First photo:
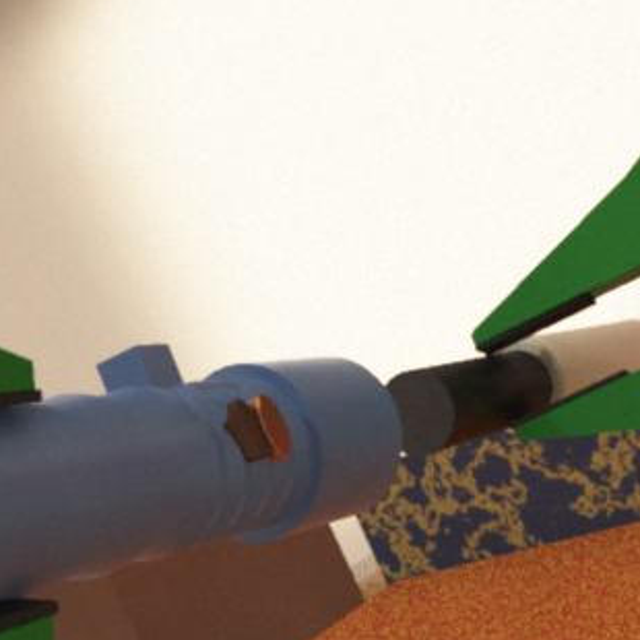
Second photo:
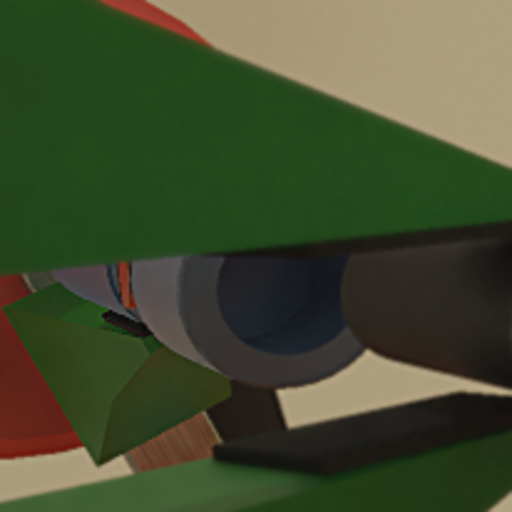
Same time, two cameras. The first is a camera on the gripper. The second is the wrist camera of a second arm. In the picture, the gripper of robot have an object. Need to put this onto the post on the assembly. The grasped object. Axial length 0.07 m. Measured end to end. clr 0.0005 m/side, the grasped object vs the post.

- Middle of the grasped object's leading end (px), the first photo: (333,436)
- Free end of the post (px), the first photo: (415,413)
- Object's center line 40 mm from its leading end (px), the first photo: (92,483)
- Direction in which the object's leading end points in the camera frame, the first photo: [0.45, -0.07, 0.89]
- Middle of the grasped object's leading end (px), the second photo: (291,286)
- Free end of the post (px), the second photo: (415,290)
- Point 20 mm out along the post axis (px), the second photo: (332,277)
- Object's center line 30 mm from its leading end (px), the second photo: (201,261)
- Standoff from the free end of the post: 24.7 mm
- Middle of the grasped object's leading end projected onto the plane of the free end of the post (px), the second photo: (389,303)
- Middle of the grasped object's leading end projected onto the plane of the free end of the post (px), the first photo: (429,412)
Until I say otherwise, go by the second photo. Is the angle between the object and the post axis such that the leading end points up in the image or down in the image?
Down
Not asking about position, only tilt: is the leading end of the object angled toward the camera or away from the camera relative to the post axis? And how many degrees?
Away, 1 degree
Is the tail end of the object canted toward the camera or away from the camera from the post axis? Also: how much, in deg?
Toward, 1 degree
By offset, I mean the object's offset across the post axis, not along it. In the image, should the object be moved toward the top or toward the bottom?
Top
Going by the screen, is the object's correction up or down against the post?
The correction is up on the screen.
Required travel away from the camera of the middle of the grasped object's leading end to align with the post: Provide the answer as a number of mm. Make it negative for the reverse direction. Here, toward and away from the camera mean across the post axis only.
+1.9
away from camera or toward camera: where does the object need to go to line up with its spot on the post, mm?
away from camera, 1.9 mm
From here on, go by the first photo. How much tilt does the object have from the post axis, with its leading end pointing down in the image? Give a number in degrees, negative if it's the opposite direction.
+2
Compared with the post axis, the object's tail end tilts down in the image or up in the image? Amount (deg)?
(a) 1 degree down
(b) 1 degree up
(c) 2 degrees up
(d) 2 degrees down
c
